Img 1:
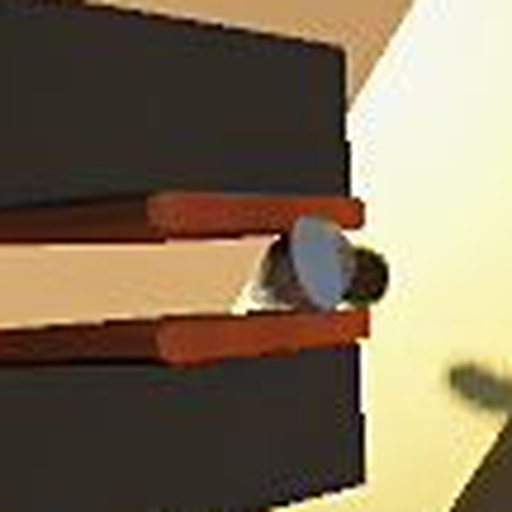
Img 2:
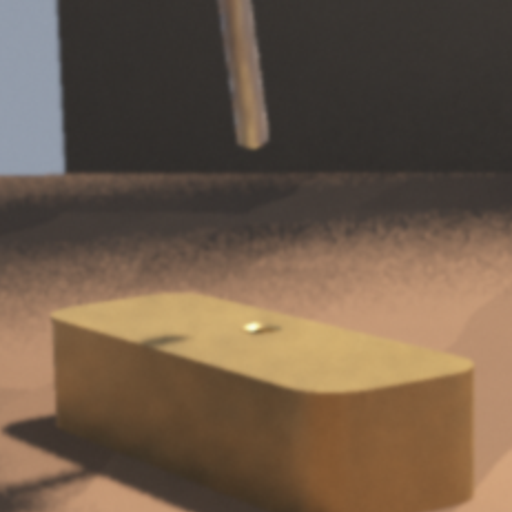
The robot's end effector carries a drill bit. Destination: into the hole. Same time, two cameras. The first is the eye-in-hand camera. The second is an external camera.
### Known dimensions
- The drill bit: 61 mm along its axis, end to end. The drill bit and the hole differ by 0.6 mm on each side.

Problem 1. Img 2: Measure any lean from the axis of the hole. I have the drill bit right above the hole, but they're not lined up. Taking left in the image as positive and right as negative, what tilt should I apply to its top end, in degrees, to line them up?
-6°
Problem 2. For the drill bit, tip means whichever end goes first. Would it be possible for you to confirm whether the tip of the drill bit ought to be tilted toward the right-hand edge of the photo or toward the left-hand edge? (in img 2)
It ought to be tilted toward the left-hand edge.
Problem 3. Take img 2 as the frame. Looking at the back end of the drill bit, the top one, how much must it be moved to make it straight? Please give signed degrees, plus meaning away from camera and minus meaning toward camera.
+17°
